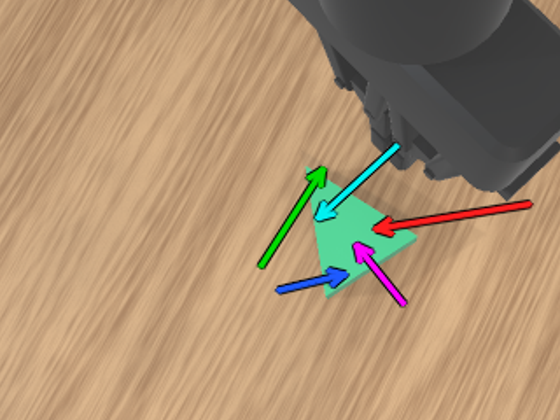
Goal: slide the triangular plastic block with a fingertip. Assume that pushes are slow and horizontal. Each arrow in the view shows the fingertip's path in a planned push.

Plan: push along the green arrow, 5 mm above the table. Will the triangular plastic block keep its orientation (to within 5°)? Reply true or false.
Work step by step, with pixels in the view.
The push goes from (261, 265) to (322, 169).
In the view, it goes mostly up.
The center of mass is at (350, 235).
The push's line passes left of the center of mass.
Pushing up, left of the center of mass, turns it clockwise.
Answer: false
